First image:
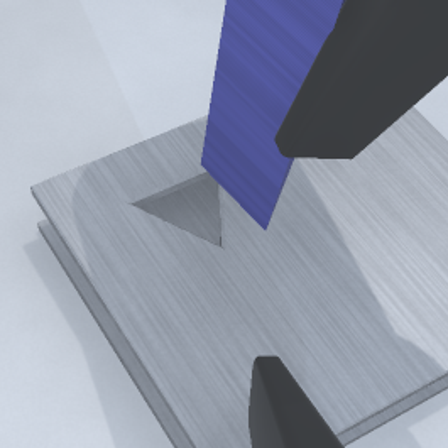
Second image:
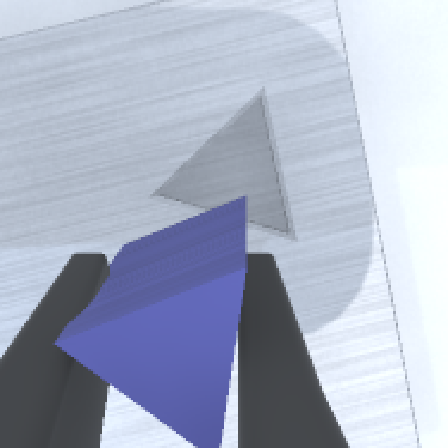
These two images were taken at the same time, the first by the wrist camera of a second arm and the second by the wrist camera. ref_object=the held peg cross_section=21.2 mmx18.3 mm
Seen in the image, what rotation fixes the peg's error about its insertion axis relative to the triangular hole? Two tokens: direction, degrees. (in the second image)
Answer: anticlockwise 21.0
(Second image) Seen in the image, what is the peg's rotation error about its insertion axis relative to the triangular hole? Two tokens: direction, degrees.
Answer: clockwise 21.0
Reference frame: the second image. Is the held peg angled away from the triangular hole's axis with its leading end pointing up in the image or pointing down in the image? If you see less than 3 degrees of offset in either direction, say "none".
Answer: none
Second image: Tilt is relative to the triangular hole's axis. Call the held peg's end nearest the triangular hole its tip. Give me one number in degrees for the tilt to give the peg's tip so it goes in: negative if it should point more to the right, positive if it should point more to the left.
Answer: +5.3°
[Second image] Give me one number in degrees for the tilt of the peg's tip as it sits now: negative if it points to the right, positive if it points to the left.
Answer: -5.3°
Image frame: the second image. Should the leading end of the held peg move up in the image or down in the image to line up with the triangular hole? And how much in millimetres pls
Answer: Up, 11 mm
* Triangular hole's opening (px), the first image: [190, 202]
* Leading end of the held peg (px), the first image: [253, 183]
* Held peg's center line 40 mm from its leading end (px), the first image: [298, 19]
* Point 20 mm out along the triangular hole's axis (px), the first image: [197, 133]
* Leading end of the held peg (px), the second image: [199, 255]
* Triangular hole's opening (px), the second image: [236, 176]
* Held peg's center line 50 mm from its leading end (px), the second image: [177, 342]
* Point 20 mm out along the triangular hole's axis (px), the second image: [248, 192]
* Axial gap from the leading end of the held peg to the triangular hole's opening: 10 mm
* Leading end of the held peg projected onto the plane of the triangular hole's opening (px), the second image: [196, 244]
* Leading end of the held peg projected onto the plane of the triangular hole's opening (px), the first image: [247, 214]
